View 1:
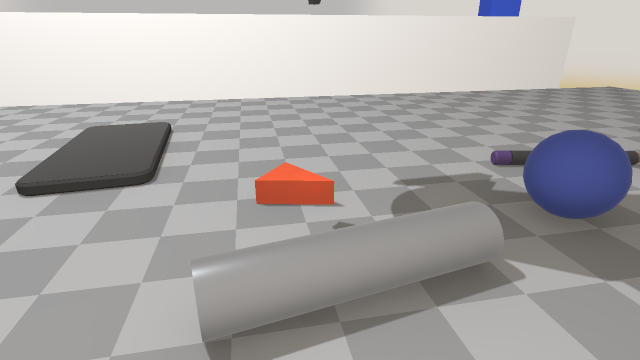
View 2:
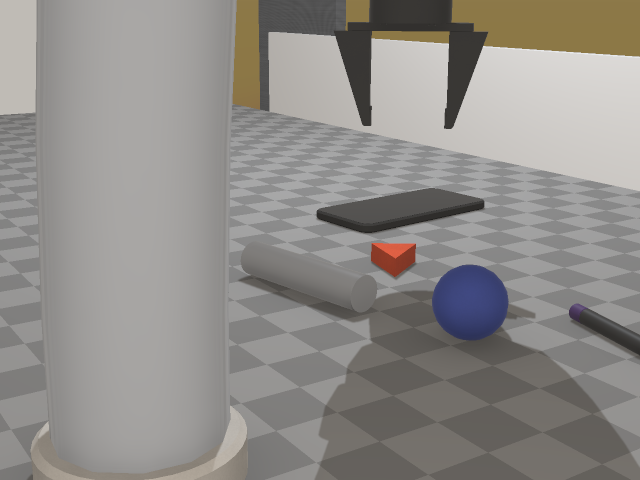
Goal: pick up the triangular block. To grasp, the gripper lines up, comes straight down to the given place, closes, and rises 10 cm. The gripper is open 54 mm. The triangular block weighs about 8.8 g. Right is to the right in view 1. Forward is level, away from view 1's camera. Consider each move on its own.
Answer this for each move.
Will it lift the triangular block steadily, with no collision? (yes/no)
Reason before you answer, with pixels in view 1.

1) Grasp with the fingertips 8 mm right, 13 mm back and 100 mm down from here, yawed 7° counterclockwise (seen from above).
Open fingertips: (271, 209) and (320, 176)
Their height above the table: 5 mm
Way in: clear.
The fingers overlap it by 10 mm from their tips.
Width at the pads: 19 mm
Once gripped, the pads press on it about 25° from head-on.
Weight: about 8.8 g
Center of mass: (291, 185), 5 mm horizontally from the middle of where it's gripped
The pads can hold that.
Answer: yes

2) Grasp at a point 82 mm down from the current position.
Open fingertips: (252, 167) and (312, 144)
Their height above the table: 22 mm
Way in: clear.
Between the pads: nothing. They close 8 mm short of it.
Answer: no

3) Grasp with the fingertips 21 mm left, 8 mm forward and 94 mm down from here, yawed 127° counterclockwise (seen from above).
Open fingertips: (210, 169) and (297, 169)
Their height above the table: 10 mm
Way in: clear.
The fingers overlap it by 4 mm from their tips.
They only catch its edge, so the first finger pushes it aside.
Answer: no

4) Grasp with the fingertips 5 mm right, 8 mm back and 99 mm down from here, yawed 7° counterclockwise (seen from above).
Open fingertips: (266, 203) and (316, 171)
Their height above the table: 6 mm
Way in: clear.
The fingers overlap it by 9 mm from their tips.
Width at the pads: 24 mm
Once gripped, the pads press on it about 25° from head-on.
Weight: about 8.8 g
Center of mass: (291, 185), 0 mm horizontally from the middle of where it's gripped
The pads can hold that.
Answer: yes

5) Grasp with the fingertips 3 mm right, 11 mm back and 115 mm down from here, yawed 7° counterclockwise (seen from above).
Open fingertips: (264, 233) and (313, 196)
Their height above the table: -11 mm
Way in: a finger hits the table at (315, 182).
Answer: no
